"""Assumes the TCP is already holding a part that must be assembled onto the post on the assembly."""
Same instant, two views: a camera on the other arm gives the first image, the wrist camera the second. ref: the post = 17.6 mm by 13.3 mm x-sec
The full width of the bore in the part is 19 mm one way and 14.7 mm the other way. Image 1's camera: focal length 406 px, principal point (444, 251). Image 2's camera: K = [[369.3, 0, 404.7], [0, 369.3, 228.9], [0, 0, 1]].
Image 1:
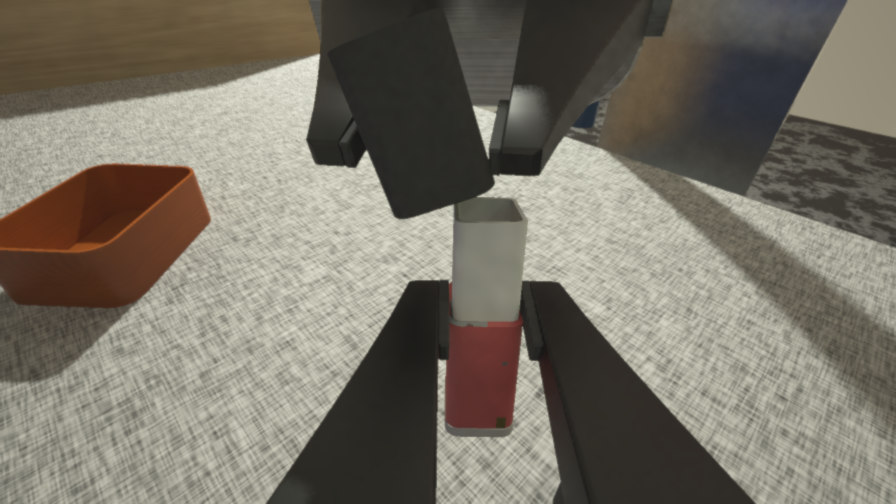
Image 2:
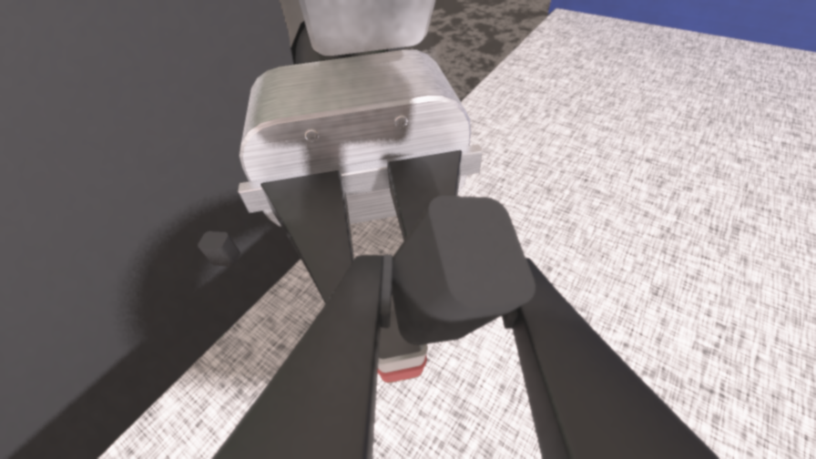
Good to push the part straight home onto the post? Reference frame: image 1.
No. Swing the part's tail end 20° right and 2° to the far side, pivoting on its leading end. Shift the part 8 mm right and 4 mm to the far side. Then guide it straight on.
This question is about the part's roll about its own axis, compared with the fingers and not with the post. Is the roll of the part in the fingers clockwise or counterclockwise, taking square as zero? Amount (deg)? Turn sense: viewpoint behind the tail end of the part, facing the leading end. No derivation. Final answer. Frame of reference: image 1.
Counterclockwise, 12°
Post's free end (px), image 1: (488, 208)
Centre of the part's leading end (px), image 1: (444, 189)
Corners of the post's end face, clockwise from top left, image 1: (453, 196), (514, 197), (530, 223), (455, 222)
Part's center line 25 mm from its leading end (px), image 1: (394, 44)
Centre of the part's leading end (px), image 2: (427, 296)
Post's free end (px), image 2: (395, 323)
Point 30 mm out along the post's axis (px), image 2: (391, 286)
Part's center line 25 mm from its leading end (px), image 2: (477, 250)
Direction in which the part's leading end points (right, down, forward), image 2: [-0.33, 0.49, 0.81]
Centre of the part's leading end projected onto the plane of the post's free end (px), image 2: (426, 301)
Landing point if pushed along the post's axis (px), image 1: (444, 214)
